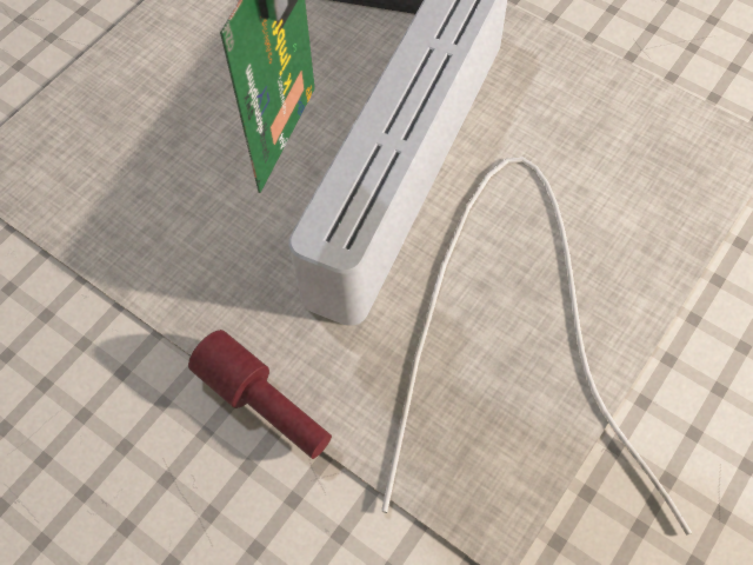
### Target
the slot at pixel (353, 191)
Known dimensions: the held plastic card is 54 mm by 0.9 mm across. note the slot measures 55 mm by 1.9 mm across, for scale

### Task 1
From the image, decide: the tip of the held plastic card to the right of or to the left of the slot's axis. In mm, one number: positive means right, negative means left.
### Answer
-25

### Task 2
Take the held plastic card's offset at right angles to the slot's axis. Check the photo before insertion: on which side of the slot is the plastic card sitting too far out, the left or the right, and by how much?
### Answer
The left, 25 mm

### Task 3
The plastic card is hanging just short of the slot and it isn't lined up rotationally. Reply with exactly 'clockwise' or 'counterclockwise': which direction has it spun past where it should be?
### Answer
counterclockwise

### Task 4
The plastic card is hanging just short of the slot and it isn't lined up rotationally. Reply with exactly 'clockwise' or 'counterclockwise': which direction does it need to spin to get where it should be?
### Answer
clockwise

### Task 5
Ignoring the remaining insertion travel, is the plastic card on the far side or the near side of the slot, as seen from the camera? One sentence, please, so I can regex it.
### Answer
It is on the near side.

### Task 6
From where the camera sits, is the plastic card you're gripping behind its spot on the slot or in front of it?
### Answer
In front
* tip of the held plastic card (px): (287, 139)
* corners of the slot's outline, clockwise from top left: (376, 144), (380, 146), (329, 240), (325, 239)
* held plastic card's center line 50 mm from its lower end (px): (272, 51)
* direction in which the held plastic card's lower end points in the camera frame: [0.01, 0.46, 0.89]
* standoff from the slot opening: 45 mm
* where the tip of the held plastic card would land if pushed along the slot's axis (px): (299, 200)
